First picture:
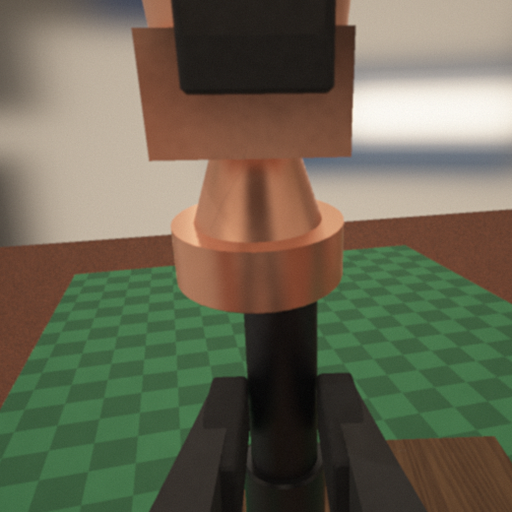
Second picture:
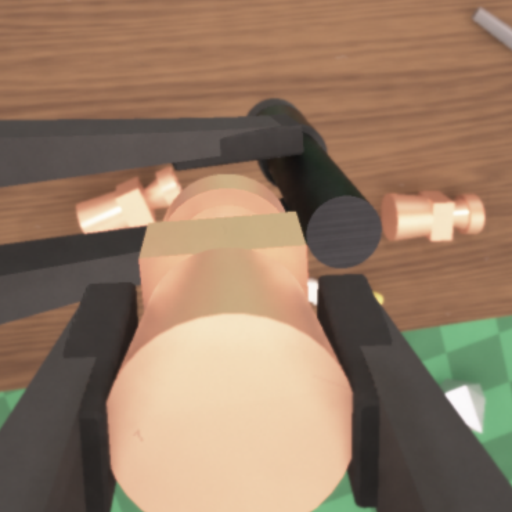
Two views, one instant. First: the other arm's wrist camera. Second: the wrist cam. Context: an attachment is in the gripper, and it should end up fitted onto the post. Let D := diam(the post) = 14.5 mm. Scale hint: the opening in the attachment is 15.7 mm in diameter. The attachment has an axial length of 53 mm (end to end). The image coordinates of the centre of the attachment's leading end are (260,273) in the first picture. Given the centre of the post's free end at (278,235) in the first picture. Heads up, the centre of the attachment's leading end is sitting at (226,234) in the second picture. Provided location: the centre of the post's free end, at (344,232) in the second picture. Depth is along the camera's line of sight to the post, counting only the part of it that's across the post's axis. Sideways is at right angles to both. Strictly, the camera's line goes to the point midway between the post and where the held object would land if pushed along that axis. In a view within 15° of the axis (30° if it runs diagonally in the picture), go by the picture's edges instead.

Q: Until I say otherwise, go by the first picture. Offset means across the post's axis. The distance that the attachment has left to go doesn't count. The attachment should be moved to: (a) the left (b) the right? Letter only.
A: b
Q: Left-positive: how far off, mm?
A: 3.1 mm
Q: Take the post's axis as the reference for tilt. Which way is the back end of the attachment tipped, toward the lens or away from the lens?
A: Toward the lens
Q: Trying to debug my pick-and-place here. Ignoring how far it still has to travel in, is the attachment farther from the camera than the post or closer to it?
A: Closer
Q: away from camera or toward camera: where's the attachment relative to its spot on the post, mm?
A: toward camera, 22.3 mm
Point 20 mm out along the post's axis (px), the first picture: (275,124)
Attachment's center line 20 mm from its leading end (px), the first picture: (254,130)
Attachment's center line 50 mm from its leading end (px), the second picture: (230,410)
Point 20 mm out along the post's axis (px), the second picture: (376,280)
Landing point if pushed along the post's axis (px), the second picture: (225,232)
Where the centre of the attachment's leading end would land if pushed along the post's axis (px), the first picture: (260,280)
